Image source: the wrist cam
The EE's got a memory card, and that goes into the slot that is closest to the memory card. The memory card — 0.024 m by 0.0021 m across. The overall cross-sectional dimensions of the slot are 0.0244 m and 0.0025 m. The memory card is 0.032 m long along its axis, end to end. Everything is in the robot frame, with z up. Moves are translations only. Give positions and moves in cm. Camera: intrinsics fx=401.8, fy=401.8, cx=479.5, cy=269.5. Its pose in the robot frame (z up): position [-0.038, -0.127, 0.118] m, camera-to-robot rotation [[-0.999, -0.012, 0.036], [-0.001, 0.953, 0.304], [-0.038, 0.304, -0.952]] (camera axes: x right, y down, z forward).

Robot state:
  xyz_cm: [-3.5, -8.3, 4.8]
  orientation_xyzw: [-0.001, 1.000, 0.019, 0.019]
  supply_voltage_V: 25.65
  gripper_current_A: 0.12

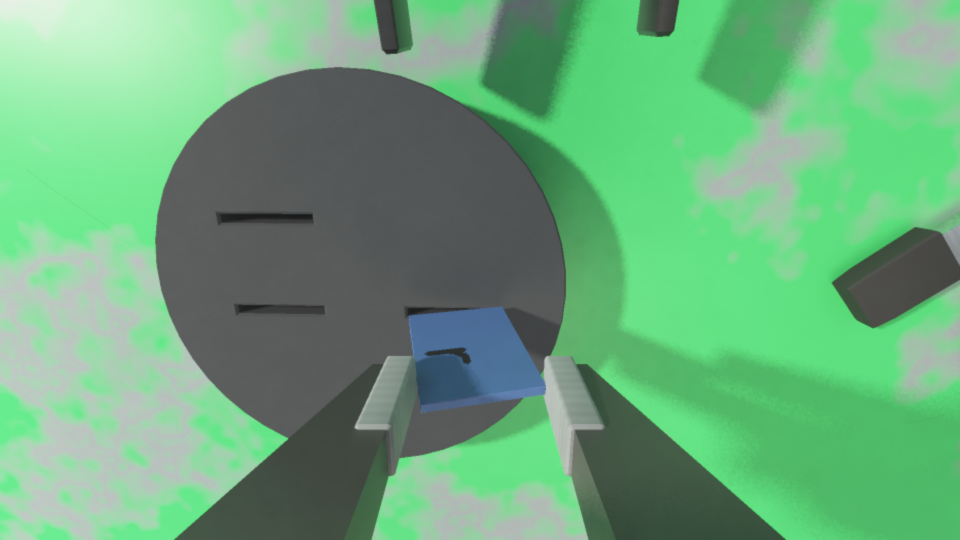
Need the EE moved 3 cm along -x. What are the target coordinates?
[-6.5, -8.3, 4.8]
